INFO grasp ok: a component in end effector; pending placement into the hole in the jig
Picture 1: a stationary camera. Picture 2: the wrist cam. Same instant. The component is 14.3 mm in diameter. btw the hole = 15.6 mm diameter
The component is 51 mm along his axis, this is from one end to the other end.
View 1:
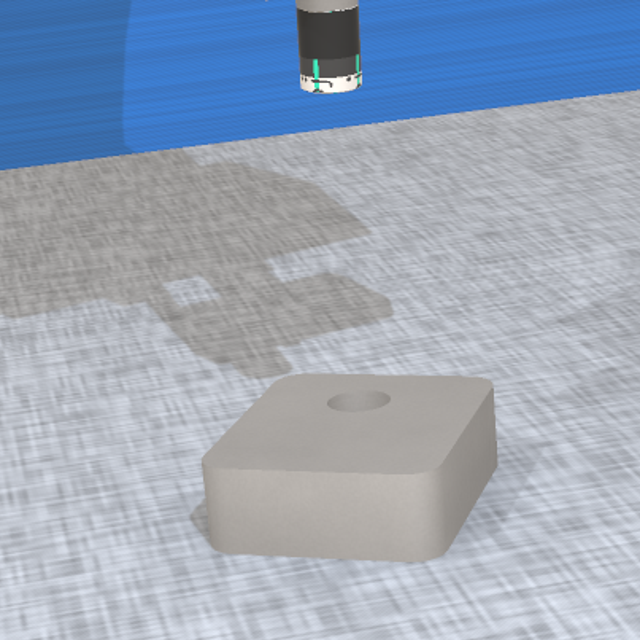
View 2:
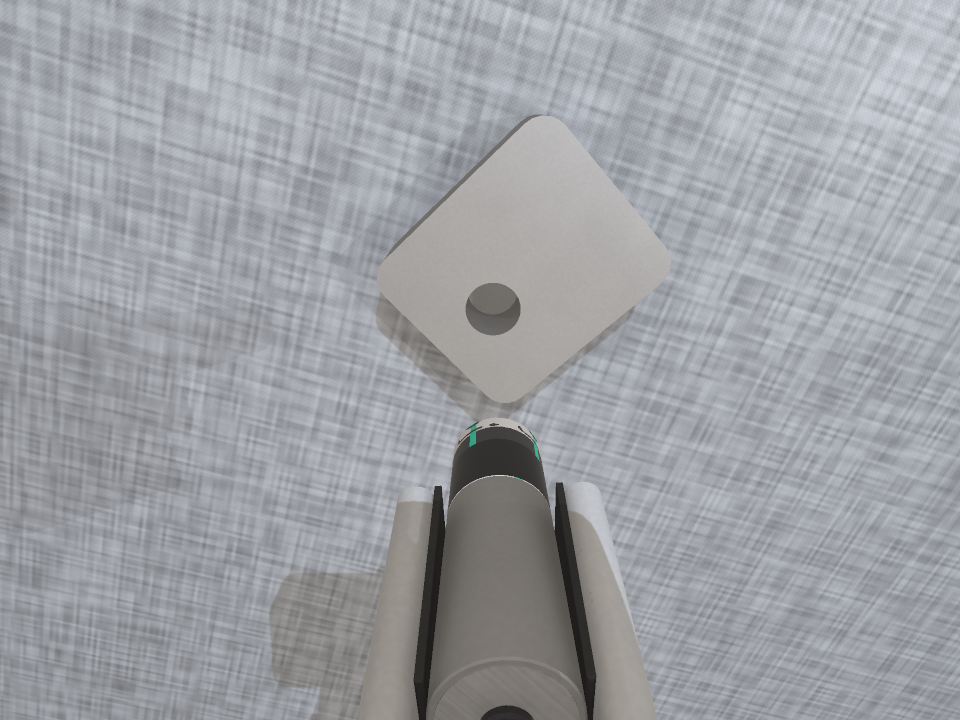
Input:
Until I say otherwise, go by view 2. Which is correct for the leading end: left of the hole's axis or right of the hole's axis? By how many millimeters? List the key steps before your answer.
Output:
Leading end at [496, 456], hole at [493, 309]
Gap along the axis ≈ 77.2 mm
Pushed straight in, it lands at [493, 311]
Its miss has a component of 0.0 px right
Scale that way ≈ 3.54 px/mm
Offset = 0.0 / 3.54 = 0.0 mm
Answer: 0.0 mm

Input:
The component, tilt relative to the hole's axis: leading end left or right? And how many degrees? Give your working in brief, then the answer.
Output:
Leading end at [496, 456]
30 mm back along its center line: [501, 575]
If it were straight, that would be at [500, 588]
The difference has a component of 1.3 px right
At about 8.37 px/mm, that's 1.3 / 8.37 = 0.2 mm
Its tail end leans asin(0.2 / 30) = 0° that way
Answer: 0°

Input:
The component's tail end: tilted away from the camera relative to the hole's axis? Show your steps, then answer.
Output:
Leading end at [496, 456]
30 mm back along its center line: [501, 575]
If it were straight, that would be at [500, 588]
The difference has a component of 13.3 px towards the camera
At about 6.56 px/mm, that's 13.3 / 6.56 = 2.0 mm
Its tail end leans asin(2.0 / 30) = 4° that way, so its leading end points away from the camera
Answer: No
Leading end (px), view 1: [331, 86]
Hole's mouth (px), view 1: [358, 401]
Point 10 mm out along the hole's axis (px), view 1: [355, 362]
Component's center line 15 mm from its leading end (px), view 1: [328, 22]
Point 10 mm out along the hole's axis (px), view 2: [493, 321]
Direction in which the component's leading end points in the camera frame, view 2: [0.00, -0.32, 0.95]
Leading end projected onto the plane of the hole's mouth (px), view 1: [357, 400]

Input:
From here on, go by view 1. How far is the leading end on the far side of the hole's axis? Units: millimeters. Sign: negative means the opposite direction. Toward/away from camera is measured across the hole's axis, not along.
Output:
0.4

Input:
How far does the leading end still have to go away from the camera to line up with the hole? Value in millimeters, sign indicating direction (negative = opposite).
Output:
-0.4

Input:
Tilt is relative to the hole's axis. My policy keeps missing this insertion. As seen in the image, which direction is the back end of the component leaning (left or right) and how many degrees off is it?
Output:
Right, 2 degrees

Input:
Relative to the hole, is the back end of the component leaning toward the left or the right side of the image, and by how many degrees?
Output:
Toward the right side, 2 degrees
